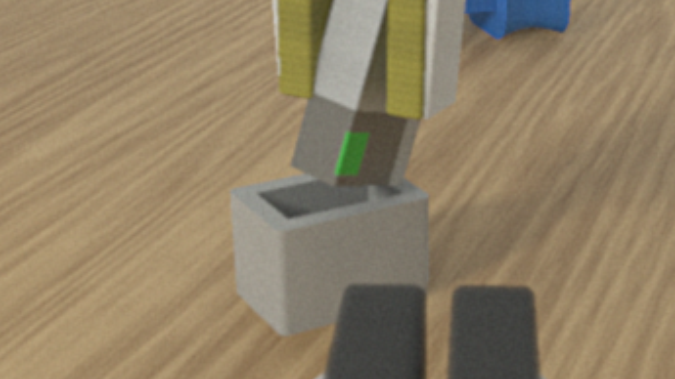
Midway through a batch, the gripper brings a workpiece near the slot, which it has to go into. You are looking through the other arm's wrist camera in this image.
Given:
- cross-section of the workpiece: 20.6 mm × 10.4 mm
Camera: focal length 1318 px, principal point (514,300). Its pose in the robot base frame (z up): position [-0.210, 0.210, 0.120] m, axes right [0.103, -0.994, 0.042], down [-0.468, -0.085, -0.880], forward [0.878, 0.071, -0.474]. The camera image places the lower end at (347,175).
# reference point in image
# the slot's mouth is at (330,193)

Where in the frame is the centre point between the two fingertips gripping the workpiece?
(367,96)

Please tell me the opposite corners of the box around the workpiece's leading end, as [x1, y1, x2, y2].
[289, 165, 401, 186]

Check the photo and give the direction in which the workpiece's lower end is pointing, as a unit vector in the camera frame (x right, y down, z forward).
[-0.30, 0.92, 0.27]

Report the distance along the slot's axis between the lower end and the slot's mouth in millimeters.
4.2 mm

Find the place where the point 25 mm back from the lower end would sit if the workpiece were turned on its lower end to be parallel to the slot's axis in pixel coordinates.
(344,42)

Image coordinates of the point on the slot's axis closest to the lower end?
(329,172)

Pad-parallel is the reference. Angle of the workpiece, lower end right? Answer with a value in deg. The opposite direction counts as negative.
-9.5

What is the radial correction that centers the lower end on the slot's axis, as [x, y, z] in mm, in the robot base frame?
[1.1, 3.6, 0.0]

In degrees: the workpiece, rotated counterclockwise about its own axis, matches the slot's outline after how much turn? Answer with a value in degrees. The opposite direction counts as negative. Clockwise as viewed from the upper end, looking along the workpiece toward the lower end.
-22.0

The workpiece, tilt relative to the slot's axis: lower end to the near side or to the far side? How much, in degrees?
Near side, 9.8°

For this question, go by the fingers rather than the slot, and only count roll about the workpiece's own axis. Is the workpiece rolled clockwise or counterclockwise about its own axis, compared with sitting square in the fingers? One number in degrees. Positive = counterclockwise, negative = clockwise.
-10.0

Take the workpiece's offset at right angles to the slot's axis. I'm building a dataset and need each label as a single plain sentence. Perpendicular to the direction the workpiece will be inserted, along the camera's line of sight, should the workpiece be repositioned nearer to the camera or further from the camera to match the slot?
It should be repositioned further from the camera.

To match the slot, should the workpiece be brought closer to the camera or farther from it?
Farther

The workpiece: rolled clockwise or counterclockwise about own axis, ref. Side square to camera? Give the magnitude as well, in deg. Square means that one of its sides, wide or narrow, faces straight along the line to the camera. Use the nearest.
Clockwise, 35.1°

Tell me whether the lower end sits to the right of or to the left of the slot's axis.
Right

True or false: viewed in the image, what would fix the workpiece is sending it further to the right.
False

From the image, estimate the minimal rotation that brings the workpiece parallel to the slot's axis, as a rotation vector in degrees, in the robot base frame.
[-14, -13, 0]

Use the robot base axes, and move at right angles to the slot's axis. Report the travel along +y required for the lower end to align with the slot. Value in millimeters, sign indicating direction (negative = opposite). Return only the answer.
3.6

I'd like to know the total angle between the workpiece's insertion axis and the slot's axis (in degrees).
19.1°
